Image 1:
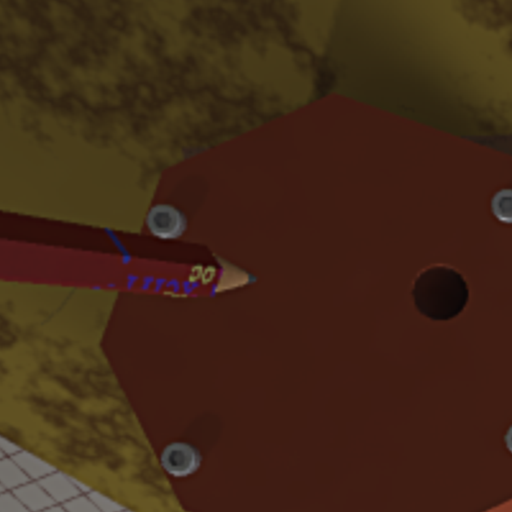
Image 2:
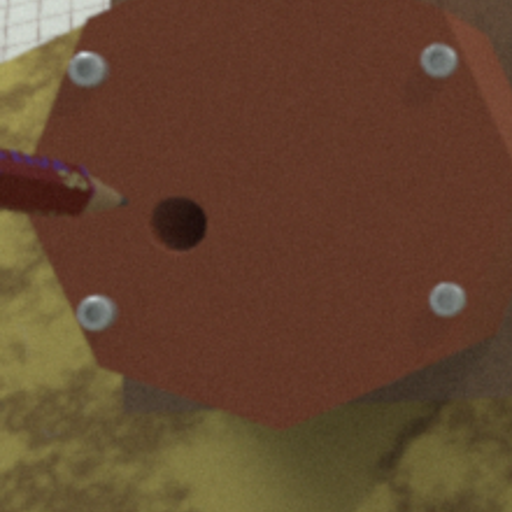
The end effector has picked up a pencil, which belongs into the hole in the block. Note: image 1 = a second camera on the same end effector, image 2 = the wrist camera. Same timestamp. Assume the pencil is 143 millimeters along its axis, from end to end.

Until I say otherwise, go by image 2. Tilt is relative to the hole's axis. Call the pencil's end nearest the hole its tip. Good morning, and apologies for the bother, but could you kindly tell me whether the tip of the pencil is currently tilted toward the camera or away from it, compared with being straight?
Away

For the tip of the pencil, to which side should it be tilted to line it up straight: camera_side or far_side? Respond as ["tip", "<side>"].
["tip", "camera_side"]

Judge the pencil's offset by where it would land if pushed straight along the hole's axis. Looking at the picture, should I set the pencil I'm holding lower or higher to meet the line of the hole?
lower

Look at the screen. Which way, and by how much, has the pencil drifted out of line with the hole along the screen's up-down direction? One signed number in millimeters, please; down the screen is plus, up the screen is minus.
-4.1 mm

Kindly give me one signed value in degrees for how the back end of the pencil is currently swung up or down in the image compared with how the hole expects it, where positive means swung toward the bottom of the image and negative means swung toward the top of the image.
-6°

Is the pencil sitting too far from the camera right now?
No

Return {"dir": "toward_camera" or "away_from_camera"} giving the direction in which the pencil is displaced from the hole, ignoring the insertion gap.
{"dir": "toward_camera"}

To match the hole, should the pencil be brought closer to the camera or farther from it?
Farther
